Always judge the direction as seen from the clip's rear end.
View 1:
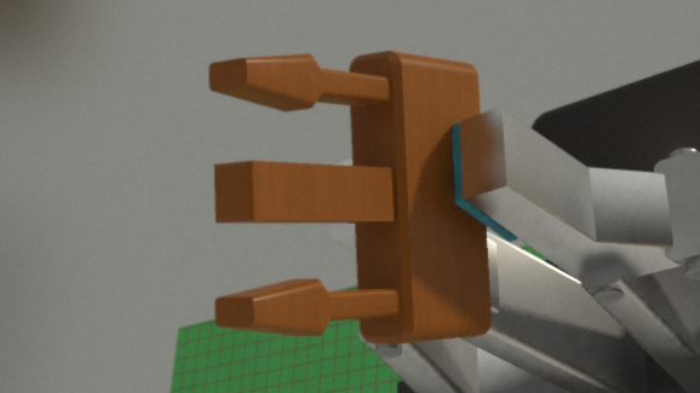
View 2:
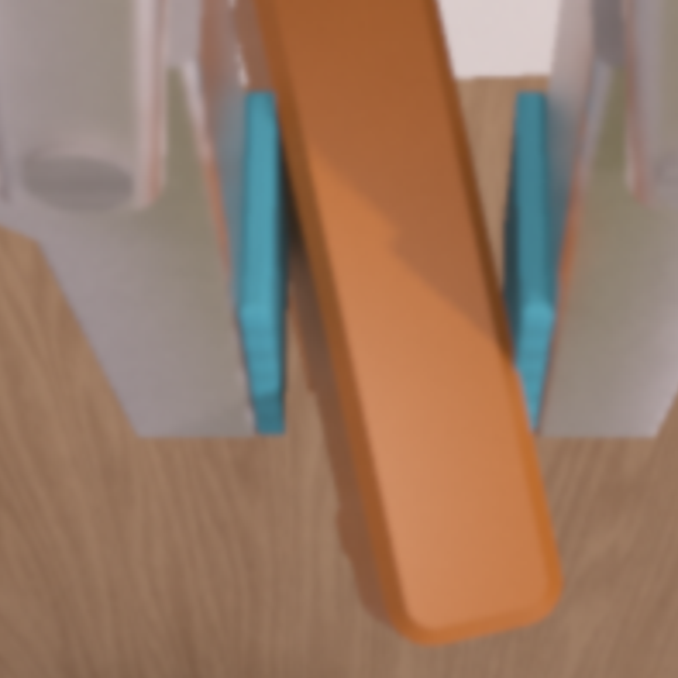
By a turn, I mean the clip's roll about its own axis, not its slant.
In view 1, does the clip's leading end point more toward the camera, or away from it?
Toward
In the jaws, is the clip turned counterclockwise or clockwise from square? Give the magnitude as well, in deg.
Counterclockwise, 12°
